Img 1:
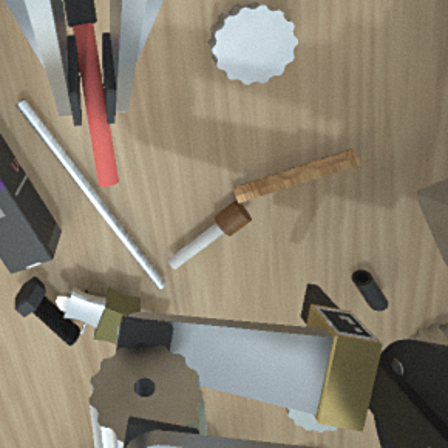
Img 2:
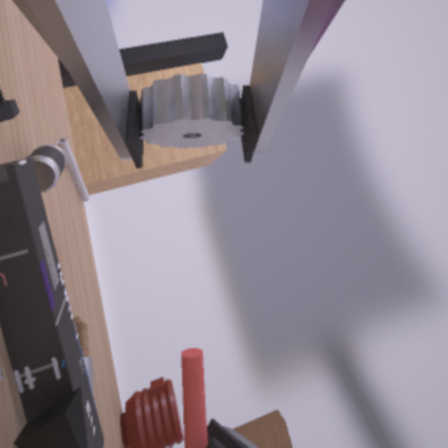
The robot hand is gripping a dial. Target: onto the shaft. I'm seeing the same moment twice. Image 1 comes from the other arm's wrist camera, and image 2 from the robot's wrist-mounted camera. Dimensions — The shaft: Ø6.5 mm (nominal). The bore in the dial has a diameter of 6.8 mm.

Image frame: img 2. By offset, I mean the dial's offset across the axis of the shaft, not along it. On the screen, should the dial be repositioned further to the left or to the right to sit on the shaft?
It should be repositioned further to the left.

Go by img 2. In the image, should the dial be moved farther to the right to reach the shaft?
No

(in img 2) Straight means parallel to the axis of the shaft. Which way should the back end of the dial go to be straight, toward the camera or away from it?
Toward the camera, by 3°.

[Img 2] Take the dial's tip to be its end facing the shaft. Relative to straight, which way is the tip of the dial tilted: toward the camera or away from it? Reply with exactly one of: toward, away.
toward

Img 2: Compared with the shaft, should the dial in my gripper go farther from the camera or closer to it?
It should go farther from the camera.

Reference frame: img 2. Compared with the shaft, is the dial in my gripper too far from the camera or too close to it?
It's too close to the camera.
